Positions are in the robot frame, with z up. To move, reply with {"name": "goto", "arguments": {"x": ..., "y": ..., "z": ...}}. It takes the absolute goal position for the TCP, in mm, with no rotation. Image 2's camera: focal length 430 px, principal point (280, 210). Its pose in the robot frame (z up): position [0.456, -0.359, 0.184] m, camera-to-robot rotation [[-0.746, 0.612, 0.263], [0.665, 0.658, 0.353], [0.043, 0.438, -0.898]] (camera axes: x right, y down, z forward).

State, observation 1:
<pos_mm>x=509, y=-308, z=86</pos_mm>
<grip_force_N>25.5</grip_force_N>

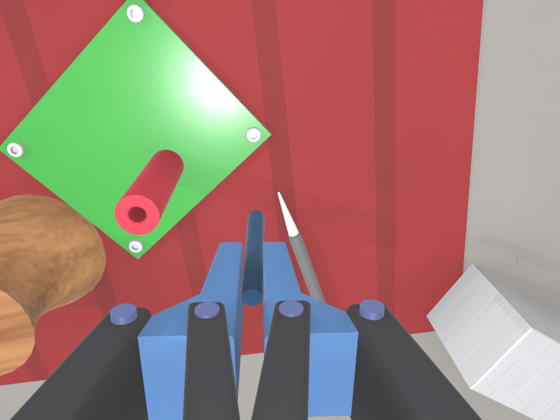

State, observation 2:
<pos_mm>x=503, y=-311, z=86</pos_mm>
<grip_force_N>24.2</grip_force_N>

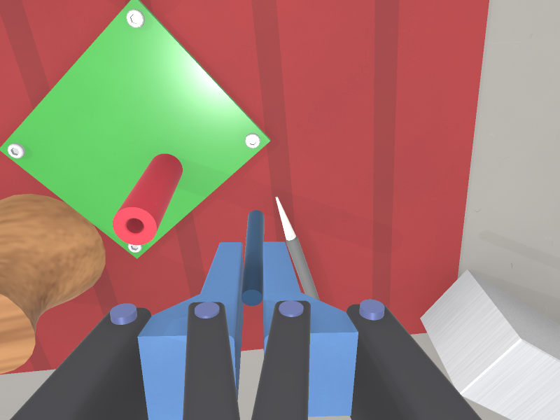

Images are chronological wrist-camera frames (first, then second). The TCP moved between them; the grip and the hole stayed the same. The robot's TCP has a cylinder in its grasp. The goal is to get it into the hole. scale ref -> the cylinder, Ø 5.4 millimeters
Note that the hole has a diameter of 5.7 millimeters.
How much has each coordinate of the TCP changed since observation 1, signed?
x=-6, y=-3, z=0
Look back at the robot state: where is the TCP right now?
x=503, y=-311, z=86
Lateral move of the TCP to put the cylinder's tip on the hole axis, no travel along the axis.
{"name": "goto", "arguments": {"x": 535, "y": -335, "z": 86}}
